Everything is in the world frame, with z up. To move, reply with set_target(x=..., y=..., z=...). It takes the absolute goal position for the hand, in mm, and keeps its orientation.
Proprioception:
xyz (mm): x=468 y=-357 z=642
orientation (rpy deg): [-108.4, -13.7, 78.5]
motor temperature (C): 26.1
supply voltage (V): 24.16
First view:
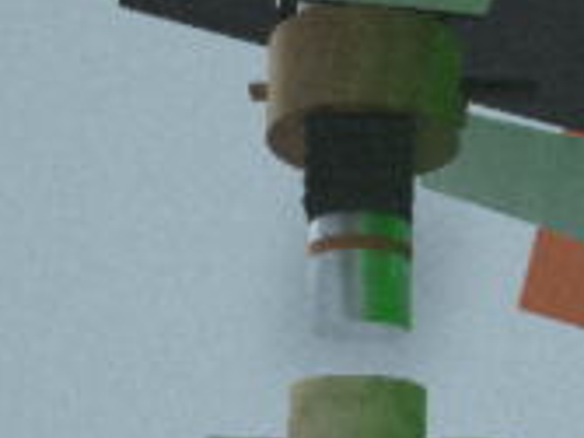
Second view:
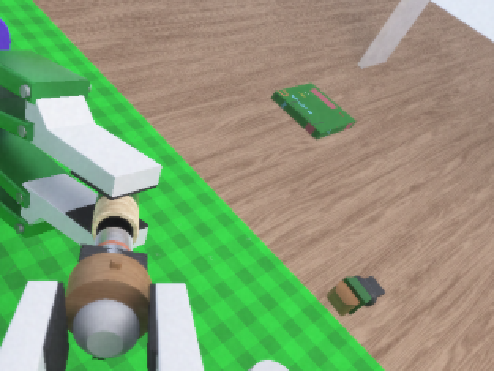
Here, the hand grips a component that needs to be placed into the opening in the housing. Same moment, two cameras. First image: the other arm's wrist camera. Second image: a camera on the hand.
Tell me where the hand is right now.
x=468 y=-357 z=642
